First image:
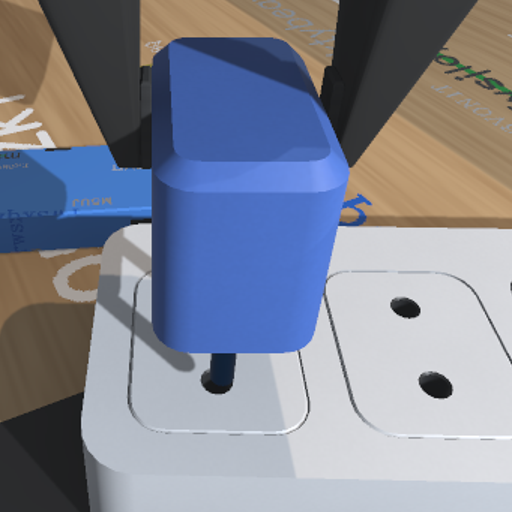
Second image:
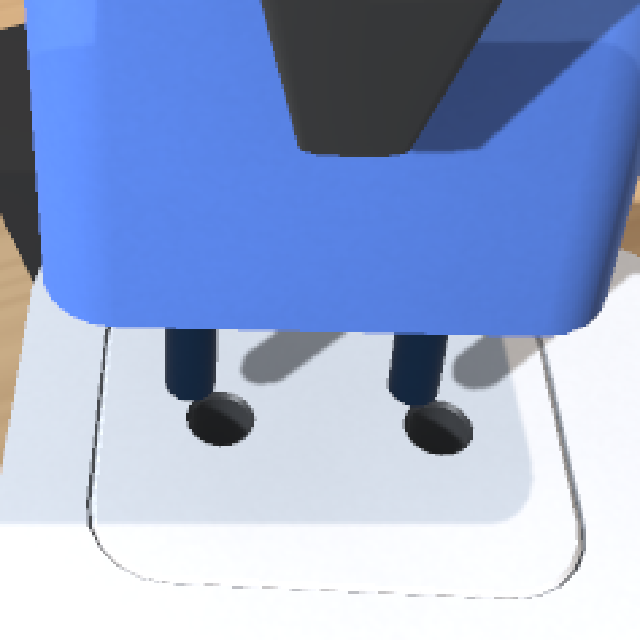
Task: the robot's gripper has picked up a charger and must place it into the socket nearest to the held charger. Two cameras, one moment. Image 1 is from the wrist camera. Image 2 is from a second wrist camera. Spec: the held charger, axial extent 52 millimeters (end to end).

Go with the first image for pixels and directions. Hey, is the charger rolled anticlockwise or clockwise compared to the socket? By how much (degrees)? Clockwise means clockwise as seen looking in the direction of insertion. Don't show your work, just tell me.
1 degree anticlockwise
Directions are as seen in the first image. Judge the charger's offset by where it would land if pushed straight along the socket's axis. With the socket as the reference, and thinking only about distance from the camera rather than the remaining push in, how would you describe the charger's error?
Closer to the camera than the target
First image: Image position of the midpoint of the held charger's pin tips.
(217, 335)
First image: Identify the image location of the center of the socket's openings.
(214, 340)
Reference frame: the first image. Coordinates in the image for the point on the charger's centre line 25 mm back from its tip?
(226, 235)
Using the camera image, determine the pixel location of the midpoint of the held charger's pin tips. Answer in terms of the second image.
(301, 387)
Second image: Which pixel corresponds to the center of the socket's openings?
(329, 422)
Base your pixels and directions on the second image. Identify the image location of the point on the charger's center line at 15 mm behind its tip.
(312, 262)
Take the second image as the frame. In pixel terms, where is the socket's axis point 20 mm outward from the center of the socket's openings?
(346, 258)
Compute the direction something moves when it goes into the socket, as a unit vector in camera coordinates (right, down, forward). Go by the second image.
[0.00, 0.81, 0.59]
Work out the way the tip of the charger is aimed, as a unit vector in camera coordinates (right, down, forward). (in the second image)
[0.00, 0.81, 0.59]
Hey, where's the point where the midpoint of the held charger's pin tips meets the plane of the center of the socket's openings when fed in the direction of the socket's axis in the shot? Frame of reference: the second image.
(297, 423)
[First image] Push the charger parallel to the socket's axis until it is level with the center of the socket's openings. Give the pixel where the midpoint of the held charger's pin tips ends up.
(215, 351)
